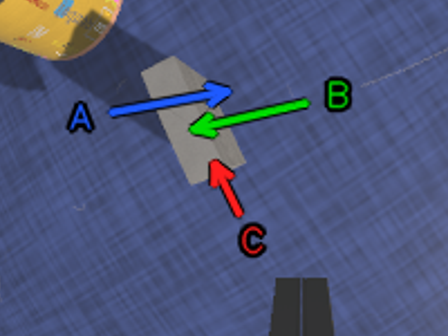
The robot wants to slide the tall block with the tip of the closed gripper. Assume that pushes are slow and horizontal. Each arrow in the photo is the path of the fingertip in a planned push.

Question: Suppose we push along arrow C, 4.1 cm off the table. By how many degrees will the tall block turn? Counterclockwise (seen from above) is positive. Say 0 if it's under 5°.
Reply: 0
